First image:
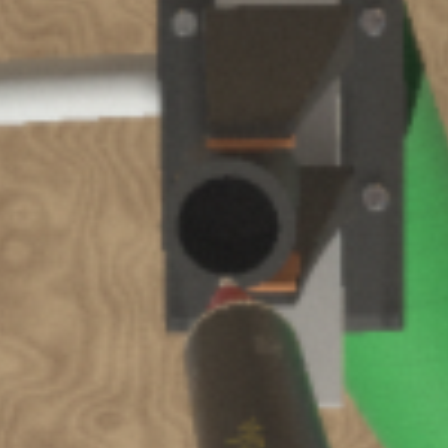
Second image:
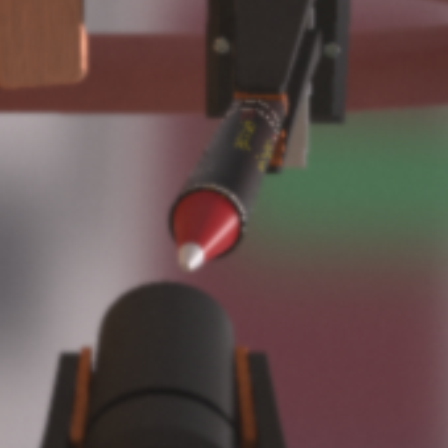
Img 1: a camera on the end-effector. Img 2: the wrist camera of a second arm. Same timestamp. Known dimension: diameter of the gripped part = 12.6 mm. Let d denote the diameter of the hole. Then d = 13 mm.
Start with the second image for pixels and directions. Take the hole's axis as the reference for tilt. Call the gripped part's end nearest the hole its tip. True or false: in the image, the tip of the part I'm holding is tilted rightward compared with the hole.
False
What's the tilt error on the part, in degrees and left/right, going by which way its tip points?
9° left
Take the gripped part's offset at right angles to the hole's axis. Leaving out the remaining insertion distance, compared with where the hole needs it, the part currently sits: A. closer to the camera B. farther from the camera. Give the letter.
B
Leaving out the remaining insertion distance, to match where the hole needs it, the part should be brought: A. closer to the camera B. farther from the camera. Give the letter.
A
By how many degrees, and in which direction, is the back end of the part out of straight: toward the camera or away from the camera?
8°, away from the camera
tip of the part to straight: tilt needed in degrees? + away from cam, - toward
+8°
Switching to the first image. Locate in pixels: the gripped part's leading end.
(225, 282)
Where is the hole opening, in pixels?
(228, 226)
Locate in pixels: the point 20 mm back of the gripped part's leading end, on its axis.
(240, 351)
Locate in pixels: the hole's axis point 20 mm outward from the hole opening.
(218, 259)
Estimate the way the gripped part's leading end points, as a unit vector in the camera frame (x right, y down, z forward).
[-0.15, -0.37, 0.92]
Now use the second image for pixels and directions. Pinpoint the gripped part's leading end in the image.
(185, 267)
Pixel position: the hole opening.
(165, 340)
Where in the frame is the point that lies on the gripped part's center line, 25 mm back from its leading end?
(209, 216)
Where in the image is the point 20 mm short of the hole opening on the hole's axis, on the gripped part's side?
(168, 268)
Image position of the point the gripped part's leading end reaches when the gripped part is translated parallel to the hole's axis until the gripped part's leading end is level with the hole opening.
(184, 347)
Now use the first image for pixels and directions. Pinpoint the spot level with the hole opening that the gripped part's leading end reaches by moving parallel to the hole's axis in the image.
(235, 244)
